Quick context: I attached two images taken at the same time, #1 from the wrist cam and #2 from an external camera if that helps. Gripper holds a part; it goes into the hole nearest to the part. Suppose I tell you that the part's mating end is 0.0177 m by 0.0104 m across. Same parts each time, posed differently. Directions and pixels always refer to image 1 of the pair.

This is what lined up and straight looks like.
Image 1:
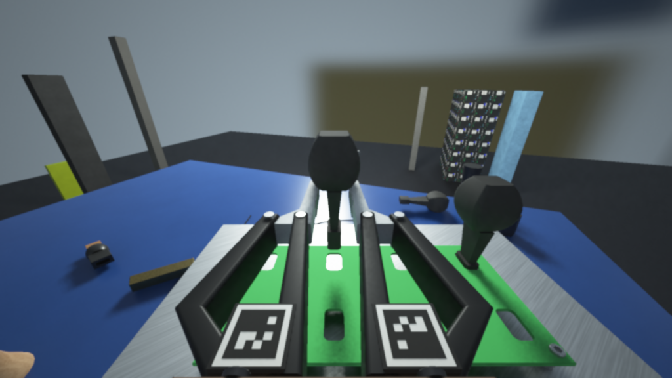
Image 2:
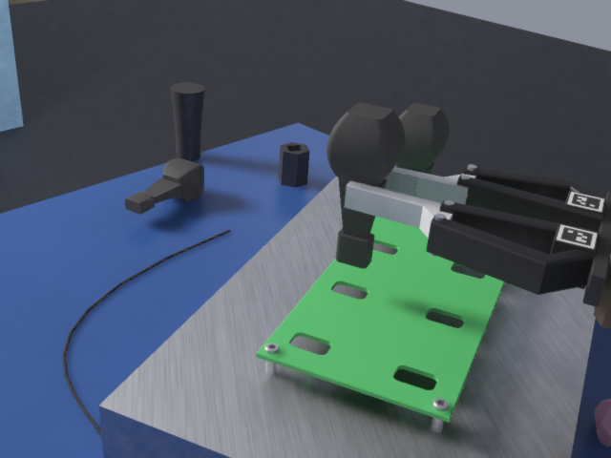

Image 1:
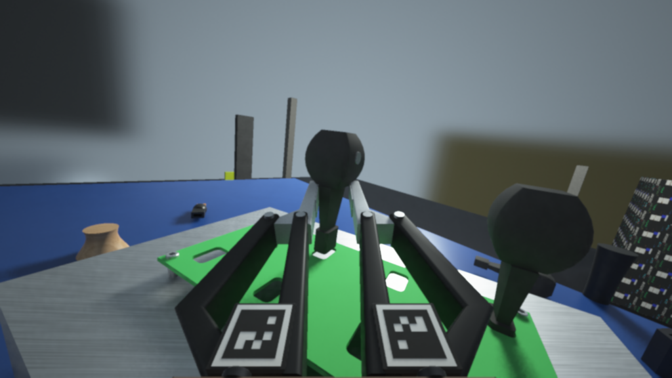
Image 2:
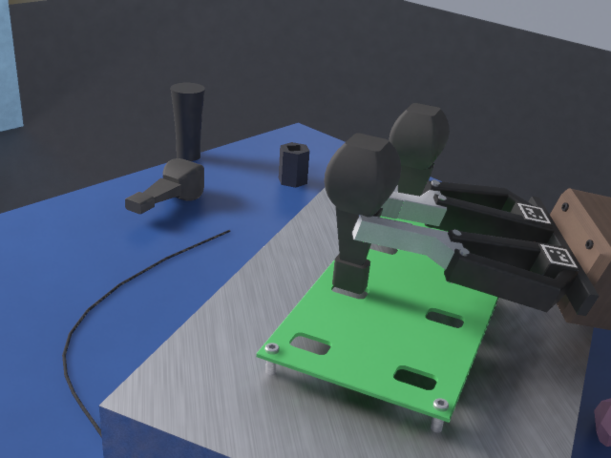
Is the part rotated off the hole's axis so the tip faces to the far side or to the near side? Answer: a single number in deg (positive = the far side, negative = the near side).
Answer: 1
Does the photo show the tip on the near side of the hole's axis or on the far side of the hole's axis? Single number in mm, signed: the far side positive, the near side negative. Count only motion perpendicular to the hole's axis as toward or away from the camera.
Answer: 0.6
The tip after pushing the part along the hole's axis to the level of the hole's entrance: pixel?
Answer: x=324, y=251

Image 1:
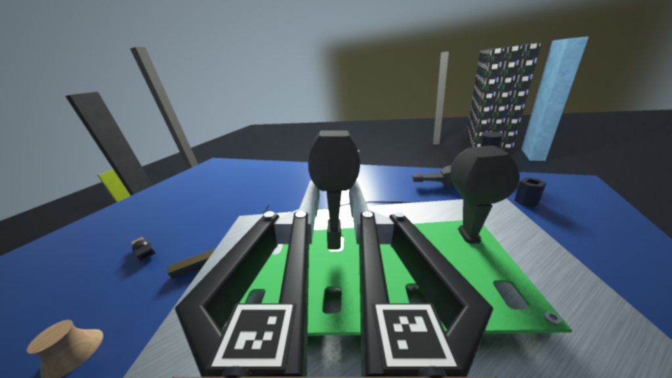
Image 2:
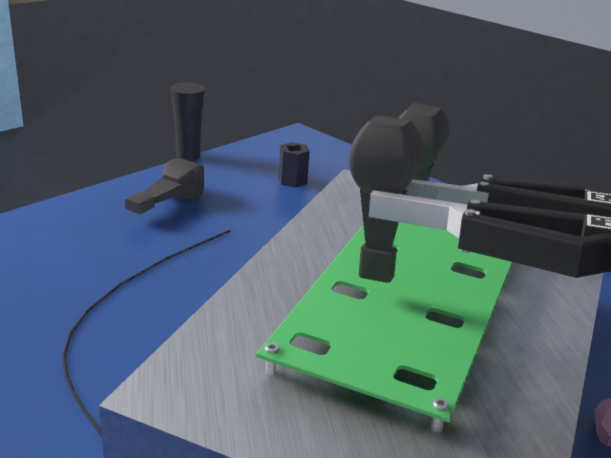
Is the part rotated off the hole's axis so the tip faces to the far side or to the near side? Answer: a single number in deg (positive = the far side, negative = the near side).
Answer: -3
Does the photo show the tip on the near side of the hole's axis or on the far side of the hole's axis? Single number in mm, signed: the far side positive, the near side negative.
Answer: -13.0
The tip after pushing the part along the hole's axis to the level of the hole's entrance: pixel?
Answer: x=336, y=254
